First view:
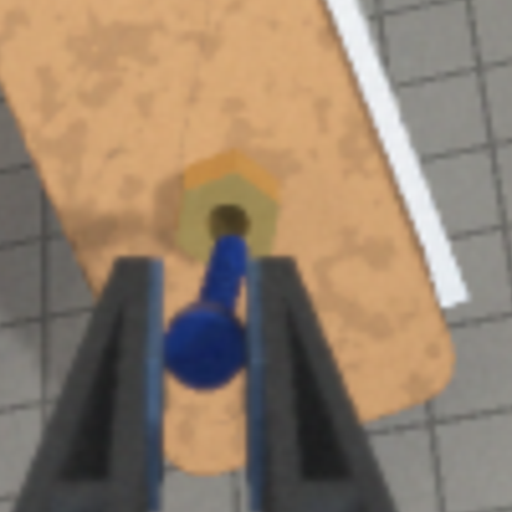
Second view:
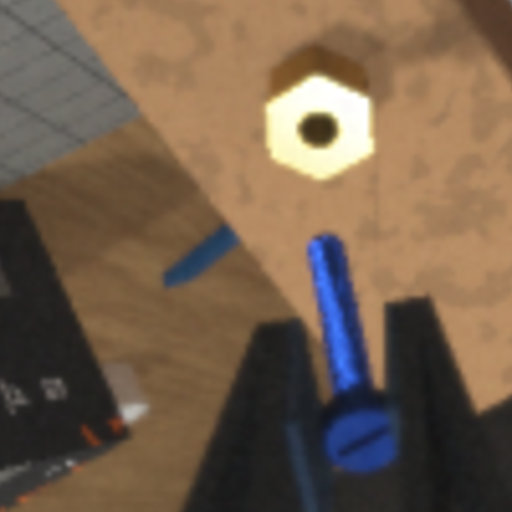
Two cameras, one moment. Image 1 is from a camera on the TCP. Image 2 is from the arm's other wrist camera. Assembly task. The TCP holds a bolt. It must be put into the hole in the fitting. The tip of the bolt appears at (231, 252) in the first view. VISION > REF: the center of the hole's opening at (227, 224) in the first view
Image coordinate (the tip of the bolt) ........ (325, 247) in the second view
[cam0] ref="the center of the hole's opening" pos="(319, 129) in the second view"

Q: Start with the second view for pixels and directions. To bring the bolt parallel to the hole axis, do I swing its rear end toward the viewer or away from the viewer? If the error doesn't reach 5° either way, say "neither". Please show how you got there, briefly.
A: Tip at (325, 247)
20 mm back along its center line: (357, 409)
If it were straight, that would be at (328, 398)
The difference has a component of 13.6 px away from the viewer
At about 11.98 px/mm, that's 13.6 / 11.98 = 1.1 mm
Its rear end leans asin(1.1 / 20) = 3° that way, so its tip points toward the viewer
Answer: neither

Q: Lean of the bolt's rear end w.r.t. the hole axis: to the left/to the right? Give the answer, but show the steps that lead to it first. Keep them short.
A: Tip at (325, 247)
20 mm back along its center line: (357, 409)
If it were straight, that would be at (328, 398)
The difference has a component of 29.4 px to the right
At about 14.59 px/mm, that's 29.4 / 14.59 = 2.0 mm
Its rear end leans asin(2.0 / 20) = 6° that way, so its tip points to the left
Answer: Right

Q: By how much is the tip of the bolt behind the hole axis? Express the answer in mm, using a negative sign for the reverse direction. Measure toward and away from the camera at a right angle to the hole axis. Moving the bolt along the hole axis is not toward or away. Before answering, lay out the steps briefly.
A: The second view: tip at (325, 247), hole at (319, 129)
The first view: tip at (231, 252), hole at (227, 224)
Let g be the gap along the axis, d the offset away from the second view's camera, and s the offset to the right in the second view
s ≈ 0.4 mm
In the second view it looks 9.2 mm out along the axis: 0.46 g + 0.89 d = 9.2
In the first view it looks 2.2 mm out along the axis: 0.34 g - 0.92 d - 0.19 s = 2.2
Solving: g = 14.5 mm, d = 2.9 mm
Answer: 2.9
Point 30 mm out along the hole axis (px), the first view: (231, 370)
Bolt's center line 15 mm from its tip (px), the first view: (214, 313)
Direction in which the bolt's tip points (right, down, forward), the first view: [0.09, -0.21, 0.97]
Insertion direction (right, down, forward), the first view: [0.00, -0.29, 0.96]
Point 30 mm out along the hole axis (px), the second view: (321, 327)
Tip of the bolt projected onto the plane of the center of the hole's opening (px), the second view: (324, 159)
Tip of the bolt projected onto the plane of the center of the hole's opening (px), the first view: (229, 192)

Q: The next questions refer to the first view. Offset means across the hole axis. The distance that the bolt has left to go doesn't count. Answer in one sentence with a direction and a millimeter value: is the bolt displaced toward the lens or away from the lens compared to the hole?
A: It is displaced 2.9 mm toward the lens.

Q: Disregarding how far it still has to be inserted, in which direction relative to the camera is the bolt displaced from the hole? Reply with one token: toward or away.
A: toward

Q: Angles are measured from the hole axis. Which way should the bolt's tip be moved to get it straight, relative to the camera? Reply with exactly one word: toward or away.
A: toward

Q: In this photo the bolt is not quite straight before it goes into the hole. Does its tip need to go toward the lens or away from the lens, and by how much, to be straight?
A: Toward the lens, 4°
